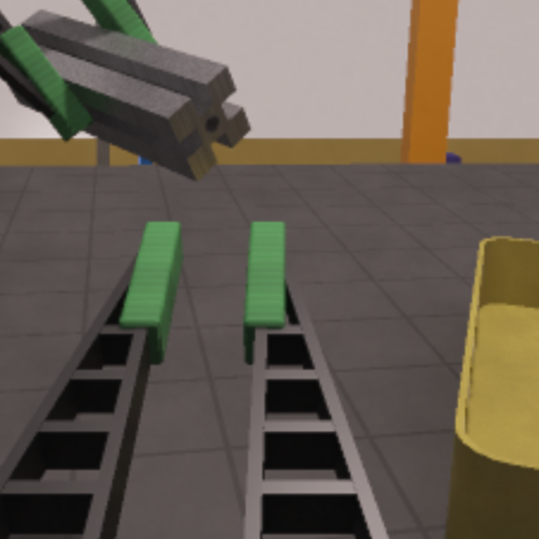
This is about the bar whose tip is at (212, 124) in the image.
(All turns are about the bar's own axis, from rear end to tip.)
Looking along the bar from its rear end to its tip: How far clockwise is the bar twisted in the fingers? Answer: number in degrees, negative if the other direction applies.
4.7
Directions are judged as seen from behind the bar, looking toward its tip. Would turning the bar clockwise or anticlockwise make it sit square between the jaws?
Anticlockwise
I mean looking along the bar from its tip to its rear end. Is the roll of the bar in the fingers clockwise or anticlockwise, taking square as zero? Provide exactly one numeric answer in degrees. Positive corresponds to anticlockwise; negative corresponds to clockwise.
4.7
